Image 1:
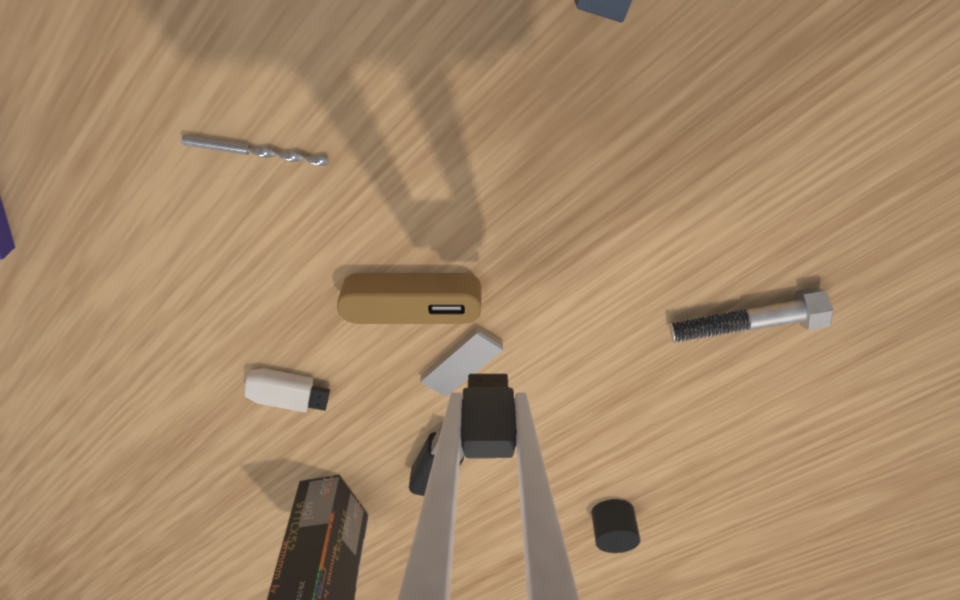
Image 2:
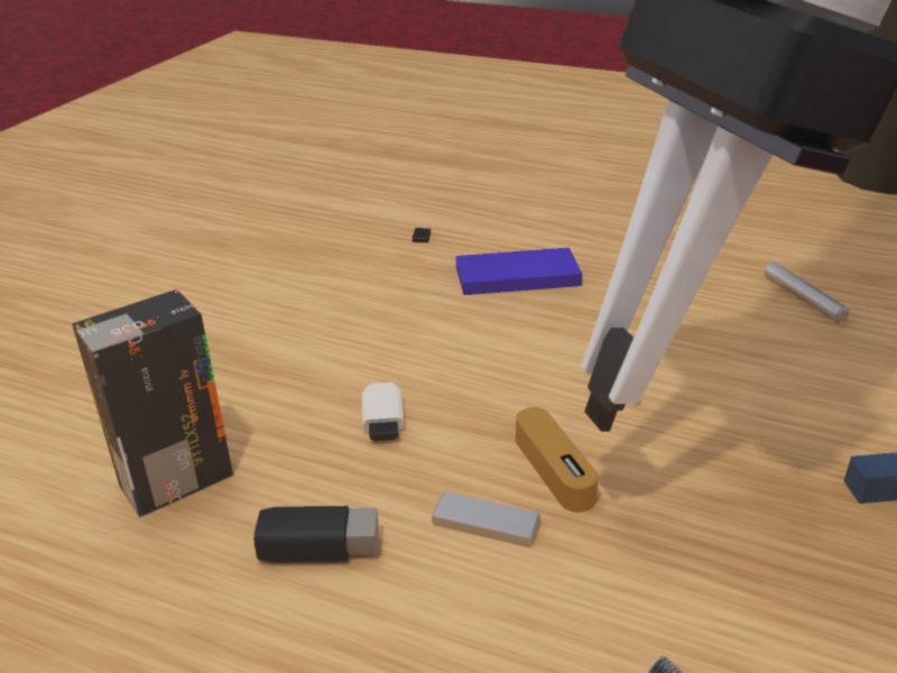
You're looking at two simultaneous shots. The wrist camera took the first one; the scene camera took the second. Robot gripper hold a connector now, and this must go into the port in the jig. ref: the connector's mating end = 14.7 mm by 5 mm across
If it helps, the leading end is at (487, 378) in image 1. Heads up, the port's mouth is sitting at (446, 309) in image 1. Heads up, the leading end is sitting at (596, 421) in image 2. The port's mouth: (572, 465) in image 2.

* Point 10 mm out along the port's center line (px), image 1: (445, 325)
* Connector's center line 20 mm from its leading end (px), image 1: (488, 411)
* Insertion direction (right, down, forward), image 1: [0.00, -0.64, 0.77]
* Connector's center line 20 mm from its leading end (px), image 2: (611, 379)
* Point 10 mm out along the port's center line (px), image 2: (574, 448)
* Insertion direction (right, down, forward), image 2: [0.02, 0.84, 0.55]
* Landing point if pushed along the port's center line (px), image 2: (590, 490)
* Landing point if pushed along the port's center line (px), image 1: (488, 311)
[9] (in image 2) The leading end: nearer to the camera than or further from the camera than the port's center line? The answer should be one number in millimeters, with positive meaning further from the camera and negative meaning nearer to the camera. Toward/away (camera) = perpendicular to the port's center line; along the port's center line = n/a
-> -15.0
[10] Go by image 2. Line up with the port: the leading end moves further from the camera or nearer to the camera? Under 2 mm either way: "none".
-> Further
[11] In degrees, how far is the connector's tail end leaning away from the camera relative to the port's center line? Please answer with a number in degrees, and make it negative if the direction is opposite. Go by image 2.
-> +7.2
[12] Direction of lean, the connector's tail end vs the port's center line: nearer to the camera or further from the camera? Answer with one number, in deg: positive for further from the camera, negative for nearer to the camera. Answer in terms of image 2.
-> +7.2
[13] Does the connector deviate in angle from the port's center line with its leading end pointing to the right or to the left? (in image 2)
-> Left
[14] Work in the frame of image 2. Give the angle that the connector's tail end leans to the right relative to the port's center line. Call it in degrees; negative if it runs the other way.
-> +12.1
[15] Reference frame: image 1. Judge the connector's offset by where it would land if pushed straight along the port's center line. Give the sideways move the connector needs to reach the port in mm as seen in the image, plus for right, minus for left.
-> -17.3 mm
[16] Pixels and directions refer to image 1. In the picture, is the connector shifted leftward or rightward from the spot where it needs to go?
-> It's shifted rightward.
